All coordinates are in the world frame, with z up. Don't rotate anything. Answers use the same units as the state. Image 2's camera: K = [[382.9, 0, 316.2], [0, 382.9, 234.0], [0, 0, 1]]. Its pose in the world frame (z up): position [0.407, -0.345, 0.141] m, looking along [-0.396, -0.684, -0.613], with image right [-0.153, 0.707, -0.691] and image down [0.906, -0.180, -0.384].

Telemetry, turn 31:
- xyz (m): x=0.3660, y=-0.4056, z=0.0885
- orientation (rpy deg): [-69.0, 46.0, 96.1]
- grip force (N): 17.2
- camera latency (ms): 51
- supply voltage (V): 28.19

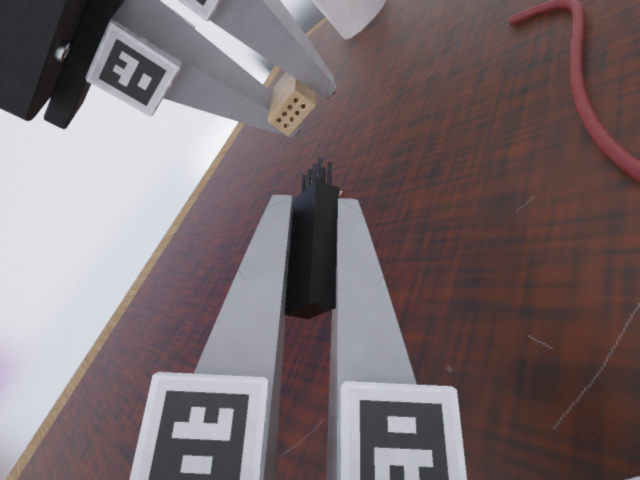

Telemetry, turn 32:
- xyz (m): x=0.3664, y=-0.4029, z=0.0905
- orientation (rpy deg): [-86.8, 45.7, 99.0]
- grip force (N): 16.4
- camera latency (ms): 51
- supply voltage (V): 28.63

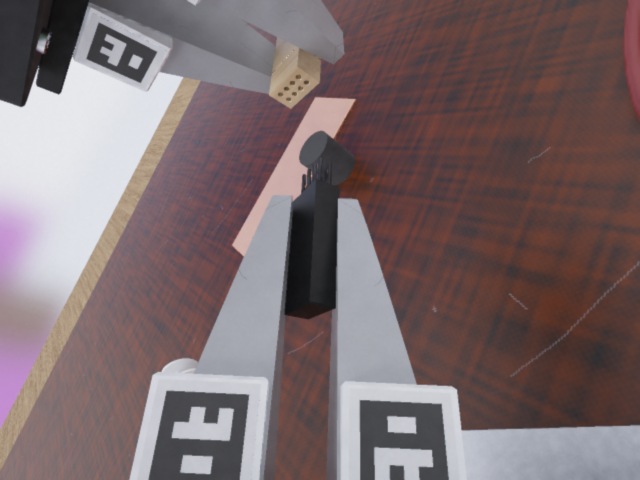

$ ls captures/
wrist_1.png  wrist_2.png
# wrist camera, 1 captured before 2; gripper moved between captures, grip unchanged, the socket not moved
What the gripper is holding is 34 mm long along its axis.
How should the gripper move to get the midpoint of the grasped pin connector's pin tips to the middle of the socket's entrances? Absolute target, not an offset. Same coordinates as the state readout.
x=0.3439, y=-0.4088, z=0.0980

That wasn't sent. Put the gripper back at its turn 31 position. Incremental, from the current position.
x=-0.0004, y=-0.0027, z=-0.0020

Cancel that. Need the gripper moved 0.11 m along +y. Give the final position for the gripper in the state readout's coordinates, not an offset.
x=0.3664, y=-0.2929, z=0.0905
